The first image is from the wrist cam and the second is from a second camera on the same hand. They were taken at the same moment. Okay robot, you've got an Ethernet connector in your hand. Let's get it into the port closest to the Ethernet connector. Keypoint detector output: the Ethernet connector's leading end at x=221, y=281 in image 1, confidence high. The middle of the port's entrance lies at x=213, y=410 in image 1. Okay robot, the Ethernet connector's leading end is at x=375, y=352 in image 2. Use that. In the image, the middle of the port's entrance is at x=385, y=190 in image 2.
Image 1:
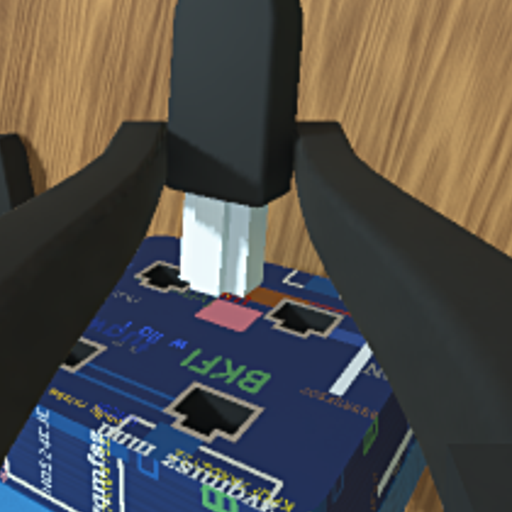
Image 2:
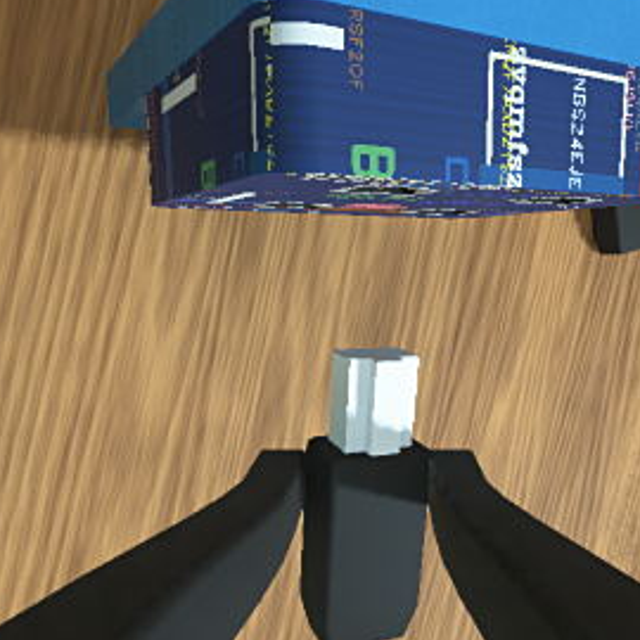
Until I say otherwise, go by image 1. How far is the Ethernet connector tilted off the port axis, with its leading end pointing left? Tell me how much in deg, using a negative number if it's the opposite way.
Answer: 4
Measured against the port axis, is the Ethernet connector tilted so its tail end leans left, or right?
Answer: right
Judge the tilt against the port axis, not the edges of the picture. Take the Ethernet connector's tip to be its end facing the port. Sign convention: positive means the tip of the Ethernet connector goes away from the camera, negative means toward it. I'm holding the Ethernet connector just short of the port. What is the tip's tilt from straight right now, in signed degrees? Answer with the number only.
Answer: -5
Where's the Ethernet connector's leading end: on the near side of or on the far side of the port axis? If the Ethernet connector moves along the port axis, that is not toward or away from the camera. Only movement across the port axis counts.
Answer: near side
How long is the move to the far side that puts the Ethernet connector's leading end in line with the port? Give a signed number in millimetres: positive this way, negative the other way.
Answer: 2.4
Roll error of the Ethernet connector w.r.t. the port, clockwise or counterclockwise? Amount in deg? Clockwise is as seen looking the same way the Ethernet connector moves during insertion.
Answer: 4° counterclockwise
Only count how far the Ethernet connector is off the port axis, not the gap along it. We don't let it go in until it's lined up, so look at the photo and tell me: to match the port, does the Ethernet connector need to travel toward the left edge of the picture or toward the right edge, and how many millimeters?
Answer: Toward the left edge, 1.4 mm
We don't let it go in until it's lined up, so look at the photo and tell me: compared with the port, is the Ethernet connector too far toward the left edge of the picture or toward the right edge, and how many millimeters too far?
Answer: Toward the right edge, 1.4 mm
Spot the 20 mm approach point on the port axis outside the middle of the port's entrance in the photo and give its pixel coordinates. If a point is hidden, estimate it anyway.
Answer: x=212, y=300
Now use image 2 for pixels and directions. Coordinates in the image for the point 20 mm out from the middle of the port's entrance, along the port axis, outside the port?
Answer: x=385, y=321
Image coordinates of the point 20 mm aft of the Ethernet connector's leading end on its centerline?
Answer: x=367, y=472
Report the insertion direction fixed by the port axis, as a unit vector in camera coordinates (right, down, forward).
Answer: [0.00, -0.99, -0.16]
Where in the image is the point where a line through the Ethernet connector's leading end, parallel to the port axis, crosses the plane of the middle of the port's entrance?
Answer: x=375, y=189
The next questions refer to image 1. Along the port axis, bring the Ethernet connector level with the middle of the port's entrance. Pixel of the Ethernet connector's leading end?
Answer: x=221, y=419
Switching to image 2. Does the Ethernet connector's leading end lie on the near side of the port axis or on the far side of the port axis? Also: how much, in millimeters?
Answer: 2.3 mm to the near side
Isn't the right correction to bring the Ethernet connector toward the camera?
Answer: No
